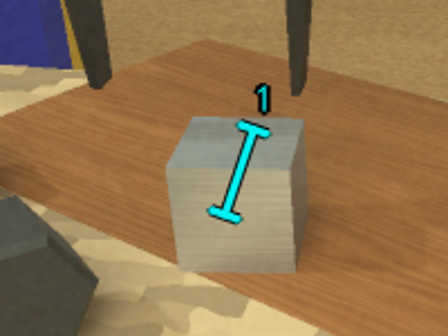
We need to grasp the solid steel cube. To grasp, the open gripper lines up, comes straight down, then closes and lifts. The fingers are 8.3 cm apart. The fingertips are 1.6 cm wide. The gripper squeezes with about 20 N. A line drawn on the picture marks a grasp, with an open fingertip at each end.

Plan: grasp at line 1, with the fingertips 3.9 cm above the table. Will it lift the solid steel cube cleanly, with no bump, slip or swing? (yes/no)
yes
